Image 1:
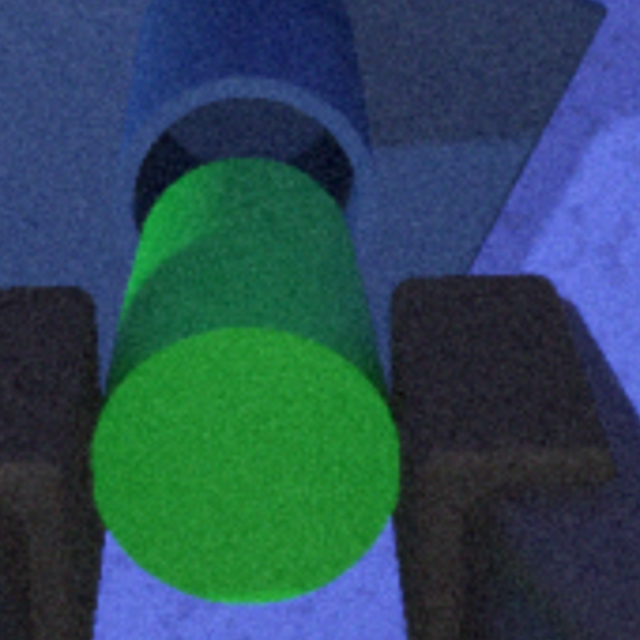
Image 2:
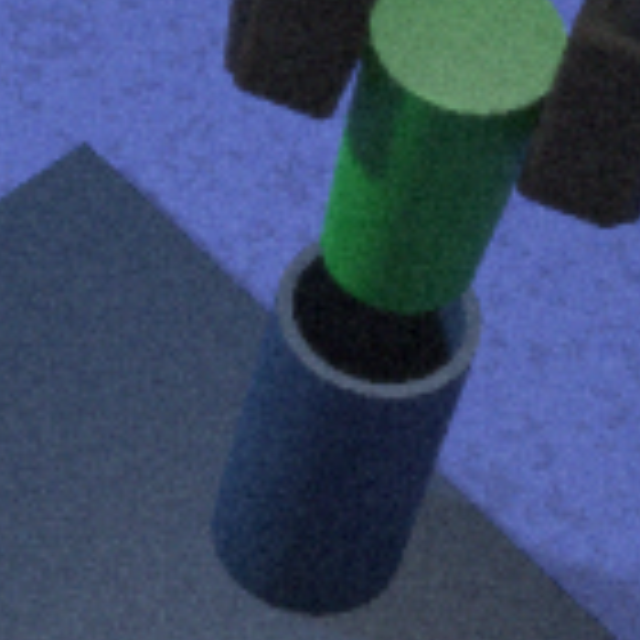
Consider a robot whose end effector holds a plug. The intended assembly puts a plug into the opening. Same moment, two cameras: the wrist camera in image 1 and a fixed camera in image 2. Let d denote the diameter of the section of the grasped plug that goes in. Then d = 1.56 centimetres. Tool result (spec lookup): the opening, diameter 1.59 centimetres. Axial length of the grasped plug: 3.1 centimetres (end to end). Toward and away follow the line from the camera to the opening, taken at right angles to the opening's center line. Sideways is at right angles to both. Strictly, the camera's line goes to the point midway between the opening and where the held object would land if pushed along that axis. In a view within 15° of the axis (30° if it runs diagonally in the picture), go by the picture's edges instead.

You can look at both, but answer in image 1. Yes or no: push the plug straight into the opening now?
Yes. It's lined up and straight, so slide it straight in.
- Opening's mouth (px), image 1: (246, 206)
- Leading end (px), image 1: (245, 259)
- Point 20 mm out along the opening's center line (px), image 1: (245, 318)
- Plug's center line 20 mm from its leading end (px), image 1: (245, 387)
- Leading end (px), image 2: (399, 247)
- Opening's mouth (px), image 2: (379, 311)
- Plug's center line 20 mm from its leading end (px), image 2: (444, 111)
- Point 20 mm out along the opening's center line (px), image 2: (421, 180)
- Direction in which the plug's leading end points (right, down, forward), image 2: [-0.03, 0.57, 0.82]
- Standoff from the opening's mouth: 10.0 mm
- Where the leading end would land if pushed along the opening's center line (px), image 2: (378, 312)
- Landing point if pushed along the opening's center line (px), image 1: (246, 206)
